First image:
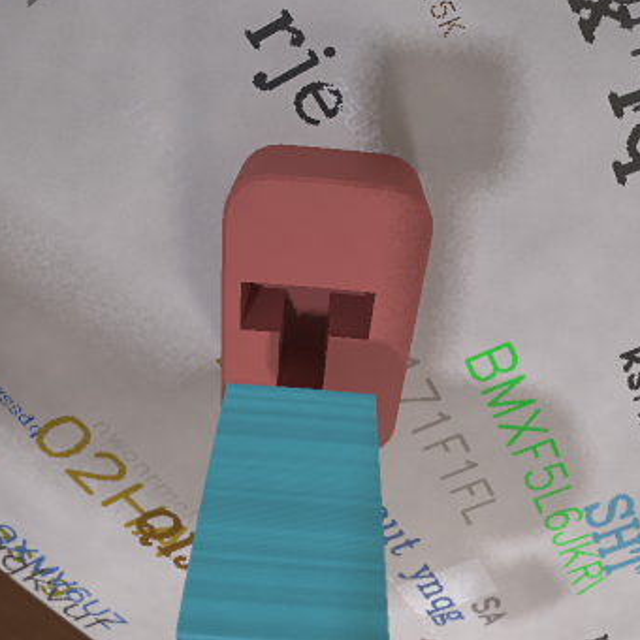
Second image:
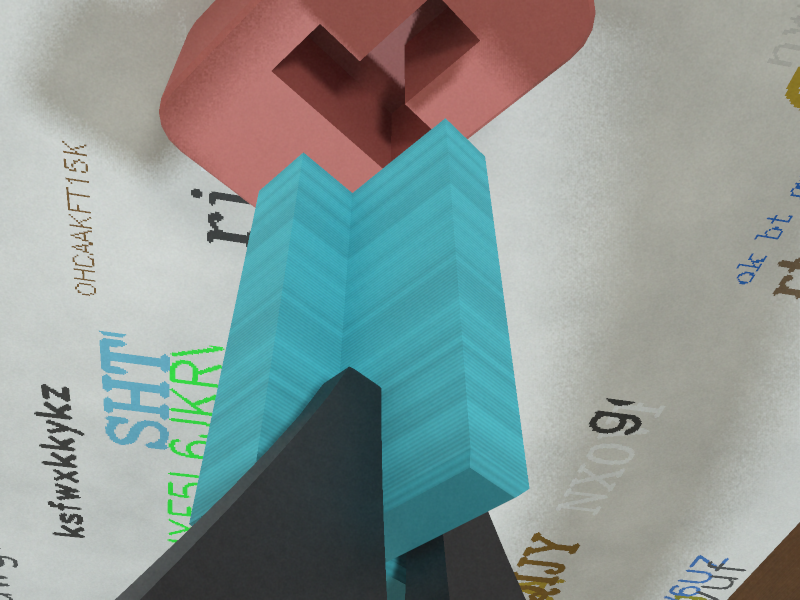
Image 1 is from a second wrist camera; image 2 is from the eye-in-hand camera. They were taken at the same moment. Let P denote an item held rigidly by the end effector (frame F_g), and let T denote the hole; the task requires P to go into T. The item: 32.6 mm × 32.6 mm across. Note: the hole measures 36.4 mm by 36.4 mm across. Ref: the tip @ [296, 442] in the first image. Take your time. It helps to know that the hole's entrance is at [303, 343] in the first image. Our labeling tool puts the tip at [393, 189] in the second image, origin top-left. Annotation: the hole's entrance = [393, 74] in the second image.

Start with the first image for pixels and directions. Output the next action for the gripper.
It's lined up and straight, so slide it straight in.
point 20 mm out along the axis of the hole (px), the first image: [299, 382]
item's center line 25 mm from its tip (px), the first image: [291, 518]
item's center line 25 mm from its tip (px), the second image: [392, 286]
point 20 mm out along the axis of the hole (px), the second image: [392, 123]
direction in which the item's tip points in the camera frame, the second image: [0.00, -0.68, 0.73]
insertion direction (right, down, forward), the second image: [0.00, -0.68, 0.73]
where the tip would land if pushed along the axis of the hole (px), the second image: [394, 69]
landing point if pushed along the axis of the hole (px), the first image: [304, 346]
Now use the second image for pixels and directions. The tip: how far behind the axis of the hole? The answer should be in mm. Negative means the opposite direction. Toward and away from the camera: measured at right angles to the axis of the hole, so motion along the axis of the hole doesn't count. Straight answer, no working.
-1.0
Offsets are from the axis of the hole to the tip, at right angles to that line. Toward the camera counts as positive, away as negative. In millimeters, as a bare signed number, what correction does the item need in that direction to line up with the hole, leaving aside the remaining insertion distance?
-1.0
